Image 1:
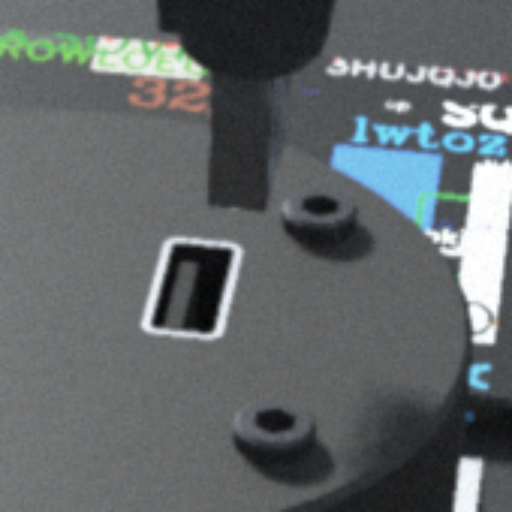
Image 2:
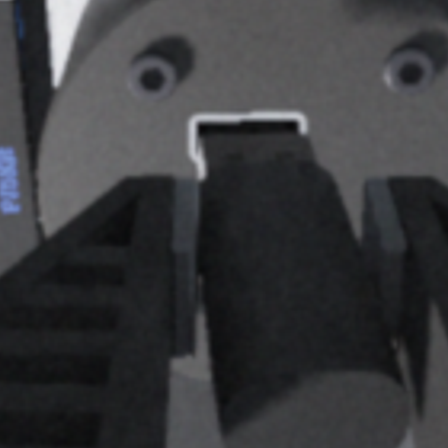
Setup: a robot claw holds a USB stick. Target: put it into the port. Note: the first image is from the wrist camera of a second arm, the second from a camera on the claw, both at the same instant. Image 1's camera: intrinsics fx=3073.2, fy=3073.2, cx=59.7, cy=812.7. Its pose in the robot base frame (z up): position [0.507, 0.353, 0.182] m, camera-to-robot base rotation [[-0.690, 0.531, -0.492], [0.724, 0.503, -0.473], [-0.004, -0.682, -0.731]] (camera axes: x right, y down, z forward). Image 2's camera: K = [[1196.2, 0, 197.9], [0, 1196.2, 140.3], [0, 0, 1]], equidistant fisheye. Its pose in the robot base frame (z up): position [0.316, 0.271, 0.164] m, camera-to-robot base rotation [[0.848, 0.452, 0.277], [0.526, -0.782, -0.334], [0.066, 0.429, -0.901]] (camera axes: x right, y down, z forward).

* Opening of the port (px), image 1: [192, 287]
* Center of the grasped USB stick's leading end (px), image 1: [249, 164]
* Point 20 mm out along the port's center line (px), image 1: [203, 55]
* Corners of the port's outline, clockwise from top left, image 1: [172, 241], [235, 248], [214, 335], [148, 328]
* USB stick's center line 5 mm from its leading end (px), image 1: [251, 107]
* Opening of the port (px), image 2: [247, 138]
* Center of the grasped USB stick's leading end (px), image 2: [253, 151]
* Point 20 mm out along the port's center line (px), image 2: [252, 220]
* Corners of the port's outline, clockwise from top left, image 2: [194, 120], [300, 117], [300, 155], [196, 158]
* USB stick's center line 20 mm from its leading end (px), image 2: [275, 243]
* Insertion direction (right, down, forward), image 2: [0.01, -0.43, 0.90]
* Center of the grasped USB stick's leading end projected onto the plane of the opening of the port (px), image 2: [250, 108]
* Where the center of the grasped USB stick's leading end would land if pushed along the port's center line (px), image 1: [241, 295]
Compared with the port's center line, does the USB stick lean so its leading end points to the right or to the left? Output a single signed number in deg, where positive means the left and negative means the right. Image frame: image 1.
-0.5
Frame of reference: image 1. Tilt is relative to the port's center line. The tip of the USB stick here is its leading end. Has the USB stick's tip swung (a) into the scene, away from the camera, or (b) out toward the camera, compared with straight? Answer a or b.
a
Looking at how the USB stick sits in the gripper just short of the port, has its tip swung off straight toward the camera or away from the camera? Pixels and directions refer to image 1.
Its tip has swung 4.2° away from the camera.
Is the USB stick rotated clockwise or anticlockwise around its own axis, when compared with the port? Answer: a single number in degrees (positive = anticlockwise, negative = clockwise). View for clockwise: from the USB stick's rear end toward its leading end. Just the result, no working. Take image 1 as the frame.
-1.8
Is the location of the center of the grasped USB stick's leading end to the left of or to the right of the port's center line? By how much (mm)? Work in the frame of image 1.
3.8 mm right
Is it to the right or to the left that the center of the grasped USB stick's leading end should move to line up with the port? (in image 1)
Left
